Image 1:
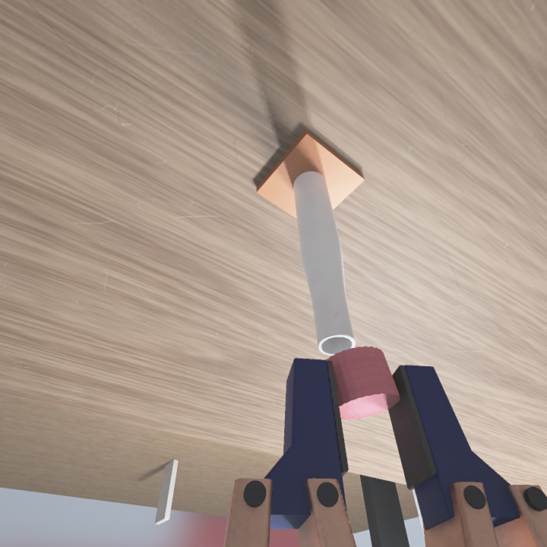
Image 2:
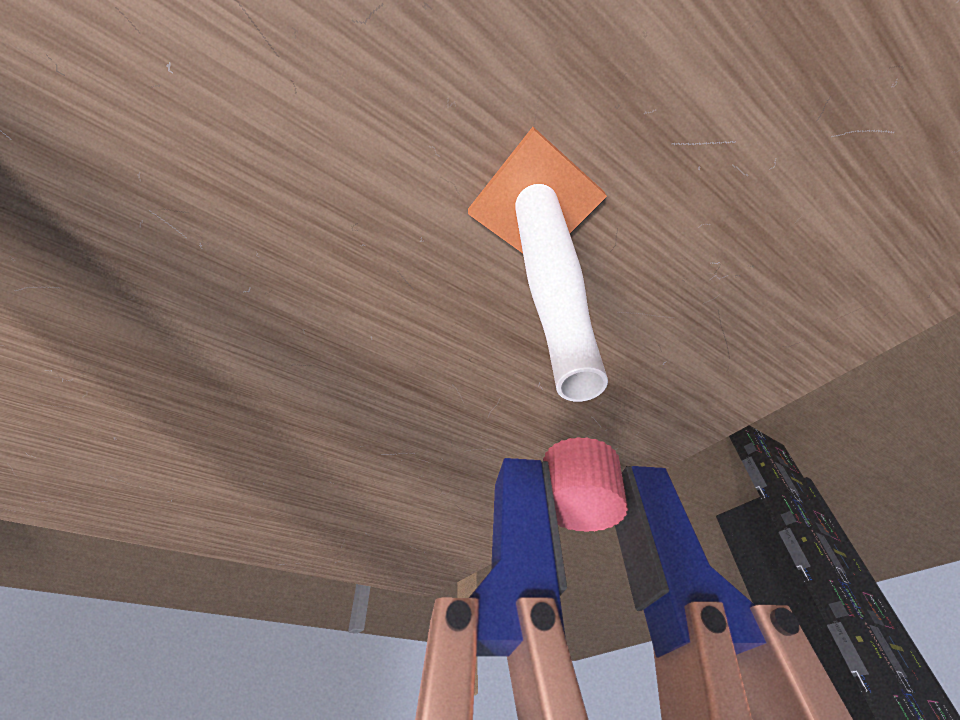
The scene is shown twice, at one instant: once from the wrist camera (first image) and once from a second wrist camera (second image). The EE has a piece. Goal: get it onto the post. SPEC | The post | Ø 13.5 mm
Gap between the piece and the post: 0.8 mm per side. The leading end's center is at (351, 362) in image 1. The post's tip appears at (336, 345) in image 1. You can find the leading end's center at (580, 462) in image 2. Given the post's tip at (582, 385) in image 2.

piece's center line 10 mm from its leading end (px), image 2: (583, 495)
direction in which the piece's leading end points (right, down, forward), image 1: [-0.16, -0.77, 0.62]
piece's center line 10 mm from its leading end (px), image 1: (362, 394)
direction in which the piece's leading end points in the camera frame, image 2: [0.12, -0.63, 0.77]

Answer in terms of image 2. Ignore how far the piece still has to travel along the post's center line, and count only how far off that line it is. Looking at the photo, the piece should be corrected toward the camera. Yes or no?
Yes

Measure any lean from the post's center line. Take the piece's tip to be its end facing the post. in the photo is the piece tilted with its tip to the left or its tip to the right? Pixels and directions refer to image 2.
right

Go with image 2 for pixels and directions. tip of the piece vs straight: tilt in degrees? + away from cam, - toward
+8°

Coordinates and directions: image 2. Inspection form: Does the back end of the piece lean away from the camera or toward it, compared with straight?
The back end leans 8° toward the camera.
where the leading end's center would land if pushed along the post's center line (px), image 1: (344, 323)
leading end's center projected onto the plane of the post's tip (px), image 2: (571, 416)

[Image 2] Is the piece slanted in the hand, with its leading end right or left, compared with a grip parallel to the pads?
right
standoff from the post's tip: 14.8 mm
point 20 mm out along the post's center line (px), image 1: (345, 398)
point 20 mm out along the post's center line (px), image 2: (598, 451)

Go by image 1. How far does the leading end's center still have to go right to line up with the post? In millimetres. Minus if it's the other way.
-4.0

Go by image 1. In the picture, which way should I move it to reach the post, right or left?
left

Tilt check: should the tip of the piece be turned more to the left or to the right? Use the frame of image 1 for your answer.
right

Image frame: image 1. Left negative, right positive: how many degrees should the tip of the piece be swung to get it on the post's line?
6°
